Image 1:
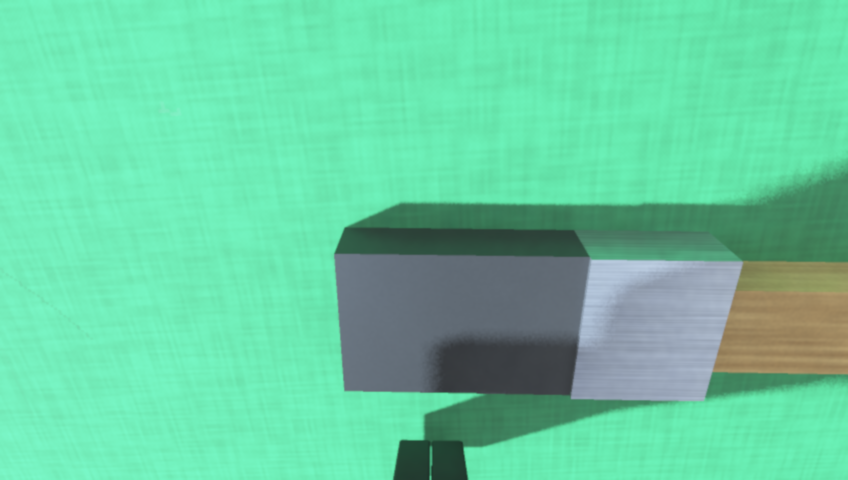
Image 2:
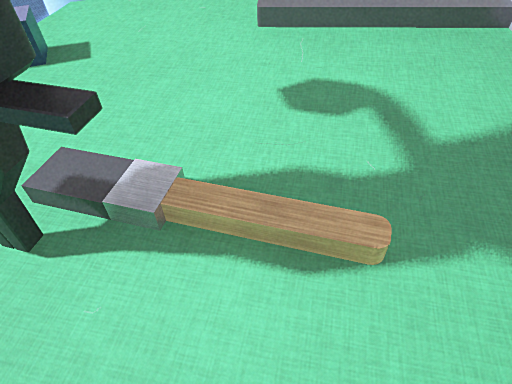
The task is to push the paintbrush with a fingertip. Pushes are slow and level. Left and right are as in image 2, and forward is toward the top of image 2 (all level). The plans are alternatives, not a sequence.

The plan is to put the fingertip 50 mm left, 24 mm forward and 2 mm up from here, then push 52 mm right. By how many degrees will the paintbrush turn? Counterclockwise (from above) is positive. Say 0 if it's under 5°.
0

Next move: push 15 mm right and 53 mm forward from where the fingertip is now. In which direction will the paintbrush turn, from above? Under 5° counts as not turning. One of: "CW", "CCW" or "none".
CW

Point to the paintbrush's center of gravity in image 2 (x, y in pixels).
(180, 200)

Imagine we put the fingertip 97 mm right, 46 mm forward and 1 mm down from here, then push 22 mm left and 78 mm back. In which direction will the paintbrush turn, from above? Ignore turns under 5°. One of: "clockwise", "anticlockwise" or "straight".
clockwise

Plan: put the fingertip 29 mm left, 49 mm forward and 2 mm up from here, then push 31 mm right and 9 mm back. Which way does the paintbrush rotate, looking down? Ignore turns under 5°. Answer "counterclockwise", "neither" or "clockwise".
neither

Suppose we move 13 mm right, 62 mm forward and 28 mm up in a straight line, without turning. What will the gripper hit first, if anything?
Nothing

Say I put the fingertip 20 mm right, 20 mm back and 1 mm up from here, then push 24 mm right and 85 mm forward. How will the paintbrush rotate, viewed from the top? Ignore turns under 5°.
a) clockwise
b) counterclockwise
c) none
a
